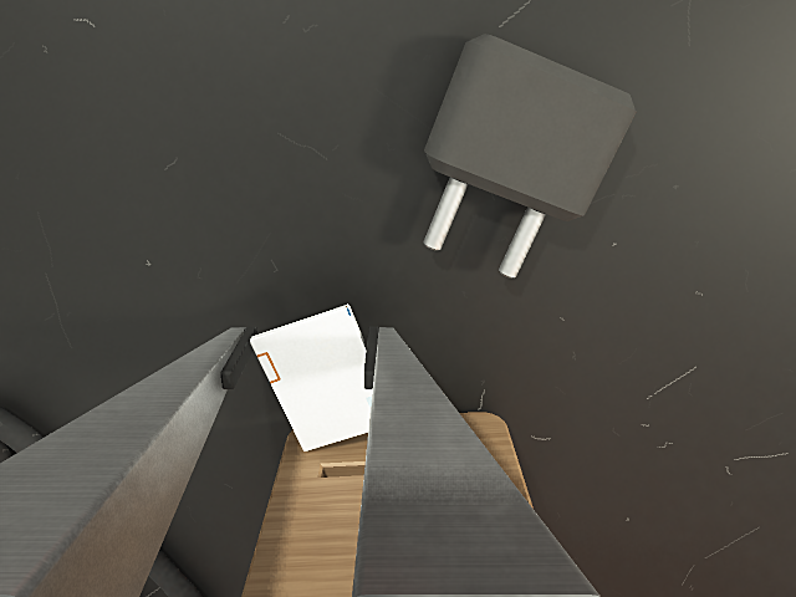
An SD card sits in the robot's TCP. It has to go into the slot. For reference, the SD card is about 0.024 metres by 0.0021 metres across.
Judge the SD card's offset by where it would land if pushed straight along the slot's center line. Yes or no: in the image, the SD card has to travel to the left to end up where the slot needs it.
No

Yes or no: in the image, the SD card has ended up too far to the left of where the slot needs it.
Yes

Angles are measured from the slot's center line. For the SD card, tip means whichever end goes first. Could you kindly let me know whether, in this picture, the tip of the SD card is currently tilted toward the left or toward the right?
The tip is tilted toward the right.

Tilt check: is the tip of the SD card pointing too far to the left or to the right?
right

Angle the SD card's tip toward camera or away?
away

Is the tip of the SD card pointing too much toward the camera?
Yes

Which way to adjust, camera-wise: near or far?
Near.
